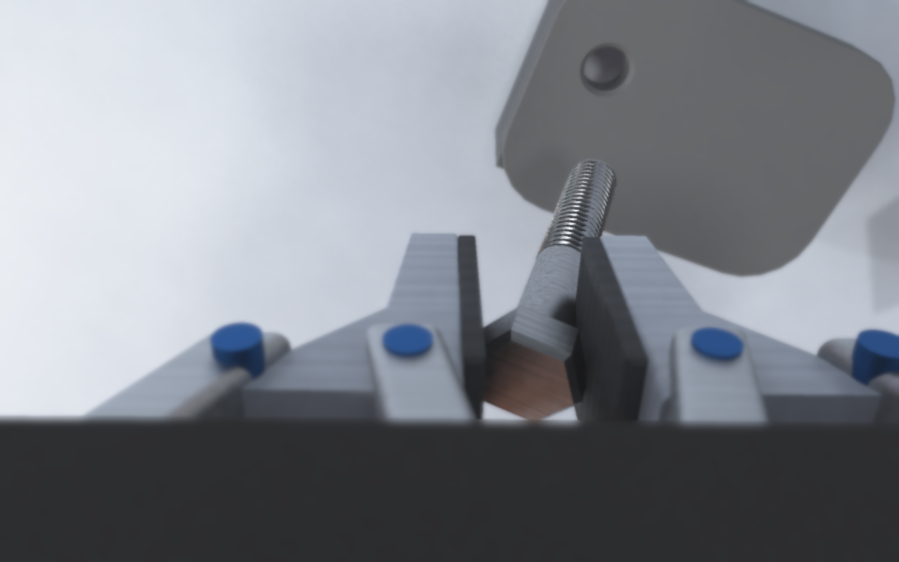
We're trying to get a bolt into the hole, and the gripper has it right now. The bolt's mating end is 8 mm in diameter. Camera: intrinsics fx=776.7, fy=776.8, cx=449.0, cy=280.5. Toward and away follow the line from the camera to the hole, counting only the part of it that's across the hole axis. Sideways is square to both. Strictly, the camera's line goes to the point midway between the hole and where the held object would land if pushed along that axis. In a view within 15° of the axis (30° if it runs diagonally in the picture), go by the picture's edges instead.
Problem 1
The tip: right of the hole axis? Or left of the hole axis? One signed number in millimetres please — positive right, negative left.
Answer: -9

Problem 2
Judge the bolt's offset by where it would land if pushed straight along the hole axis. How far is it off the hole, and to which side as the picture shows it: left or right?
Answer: 9 mm to the left

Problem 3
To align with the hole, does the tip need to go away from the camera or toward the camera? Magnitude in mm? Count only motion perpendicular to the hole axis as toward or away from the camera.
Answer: toward, 4 mm

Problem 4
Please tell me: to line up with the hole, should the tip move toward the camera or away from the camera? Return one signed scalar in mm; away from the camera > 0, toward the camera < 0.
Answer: -4

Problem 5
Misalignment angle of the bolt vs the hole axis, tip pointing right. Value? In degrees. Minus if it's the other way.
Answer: 16
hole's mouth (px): (607, 70)
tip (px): (593, 179)
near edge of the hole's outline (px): (599, 49)
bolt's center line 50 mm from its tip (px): (524, 378)
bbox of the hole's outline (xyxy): [584, 47, 630, 92]
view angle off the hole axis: 18 deg
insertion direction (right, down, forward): [0.04, -0.51, 0.86]
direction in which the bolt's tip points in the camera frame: [0.30, -0.56, 0.77]
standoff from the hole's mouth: 40 mm
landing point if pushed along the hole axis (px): (571, 104)
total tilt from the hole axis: 16 deg
